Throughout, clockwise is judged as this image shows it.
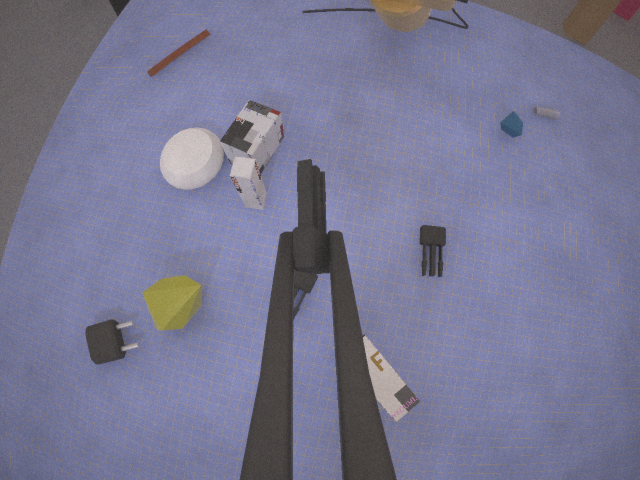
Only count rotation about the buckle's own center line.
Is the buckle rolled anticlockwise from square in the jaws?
yes
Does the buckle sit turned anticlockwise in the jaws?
yes
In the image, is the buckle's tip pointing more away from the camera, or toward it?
away
